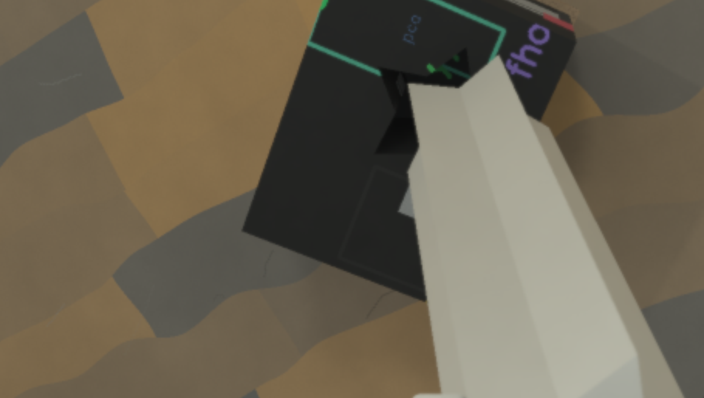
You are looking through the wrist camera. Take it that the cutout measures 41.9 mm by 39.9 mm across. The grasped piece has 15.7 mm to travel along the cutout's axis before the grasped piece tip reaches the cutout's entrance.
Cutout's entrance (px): [437, 116]
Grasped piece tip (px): [471, 127]
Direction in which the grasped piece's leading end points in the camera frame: [-0.14, -0.48, 0.87]
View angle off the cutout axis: 16.3°
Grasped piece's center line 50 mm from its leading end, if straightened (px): [463, 189]
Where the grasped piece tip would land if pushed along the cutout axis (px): [473, 112]
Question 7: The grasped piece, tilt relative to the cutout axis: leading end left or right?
Left
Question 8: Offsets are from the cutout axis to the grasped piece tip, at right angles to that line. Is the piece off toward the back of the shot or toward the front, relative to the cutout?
Toward the front
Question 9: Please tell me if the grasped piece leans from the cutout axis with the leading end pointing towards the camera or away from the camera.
Towards
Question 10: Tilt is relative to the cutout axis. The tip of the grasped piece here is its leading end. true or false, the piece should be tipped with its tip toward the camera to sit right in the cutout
false
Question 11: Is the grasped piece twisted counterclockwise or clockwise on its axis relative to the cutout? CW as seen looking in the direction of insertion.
Counterclockwise
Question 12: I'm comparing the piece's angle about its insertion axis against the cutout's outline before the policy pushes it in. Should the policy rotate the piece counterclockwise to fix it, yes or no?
No.
